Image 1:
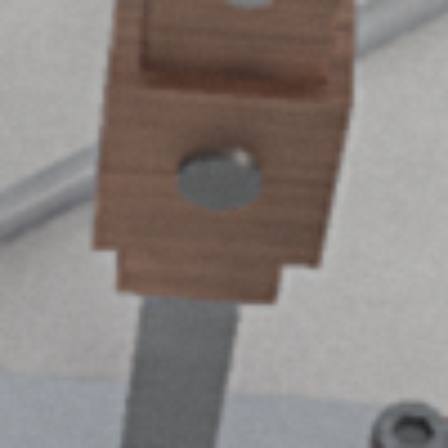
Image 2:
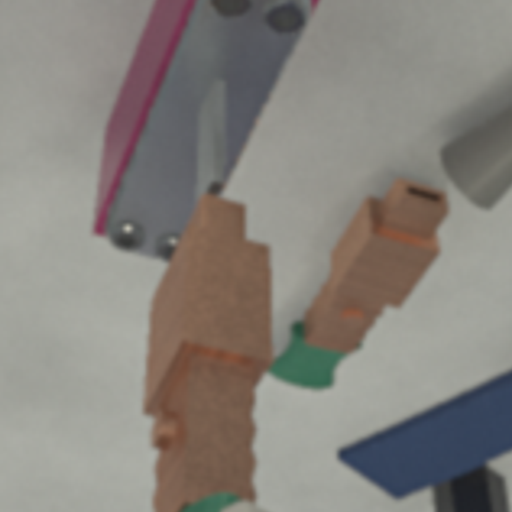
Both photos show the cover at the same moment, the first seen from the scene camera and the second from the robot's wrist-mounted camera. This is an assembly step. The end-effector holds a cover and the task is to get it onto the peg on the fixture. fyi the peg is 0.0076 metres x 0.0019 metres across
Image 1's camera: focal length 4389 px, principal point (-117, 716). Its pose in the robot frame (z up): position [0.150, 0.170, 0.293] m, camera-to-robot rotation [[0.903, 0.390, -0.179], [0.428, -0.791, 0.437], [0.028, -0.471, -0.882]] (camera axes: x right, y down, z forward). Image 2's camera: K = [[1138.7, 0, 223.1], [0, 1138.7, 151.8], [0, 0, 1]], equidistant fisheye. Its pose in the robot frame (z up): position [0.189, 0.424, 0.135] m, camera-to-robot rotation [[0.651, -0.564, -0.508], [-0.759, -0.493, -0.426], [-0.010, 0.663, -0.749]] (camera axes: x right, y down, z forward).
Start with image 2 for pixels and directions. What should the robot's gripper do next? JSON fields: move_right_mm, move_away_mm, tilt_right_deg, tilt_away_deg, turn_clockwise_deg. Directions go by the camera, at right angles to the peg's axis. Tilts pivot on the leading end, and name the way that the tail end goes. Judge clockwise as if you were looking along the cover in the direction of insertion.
{"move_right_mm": -0.2, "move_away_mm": -0.1, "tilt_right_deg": 0, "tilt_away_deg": 0, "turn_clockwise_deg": 0}
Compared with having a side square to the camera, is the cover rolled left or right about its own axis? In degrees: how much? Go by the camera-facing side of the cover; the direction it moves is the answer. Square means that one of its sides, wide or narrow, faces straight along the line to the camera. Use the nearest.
Right, 18°
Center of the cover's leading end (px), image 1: (197, 265)
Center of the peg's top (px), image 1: (191, 301)
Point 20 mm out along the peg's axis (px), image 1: (216, 148)
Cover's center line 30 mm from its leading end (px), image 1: (236, 20)
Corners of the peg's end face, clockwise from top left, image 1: (142, 287), (241, 295), (240, 316), (141, 308)
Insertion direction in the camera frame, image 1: [-0.03, 0.47, 0.88]
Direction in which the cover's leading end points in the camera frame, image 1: [-0.03, 0.47, 0.88]
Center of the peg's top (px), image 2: (209, 199)
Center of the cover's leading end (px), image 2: (210, 225)
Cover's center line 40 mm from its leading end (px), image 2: (203, 460)
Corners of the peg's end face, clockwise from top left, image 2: (212, 180), (224, 184), (207, 218), (195, 215)
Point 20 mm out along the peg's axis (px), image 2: (207, 302)
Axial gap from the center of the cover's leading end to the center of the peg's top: 5.3 mm
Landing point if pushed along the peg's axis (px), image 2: (211, 200)
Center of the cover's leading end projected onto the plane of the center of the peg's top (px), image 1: (191, 304)
